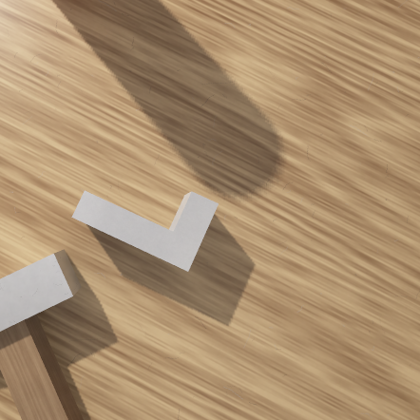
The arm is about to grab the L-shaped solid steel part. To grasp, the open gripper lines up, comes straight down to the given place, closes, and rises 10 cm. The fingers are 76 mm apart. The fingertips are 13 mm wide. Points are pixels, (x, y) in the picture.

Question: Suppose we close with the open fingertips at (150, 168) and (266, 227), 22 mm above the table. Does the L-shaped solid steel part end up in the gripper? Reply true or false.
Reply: true
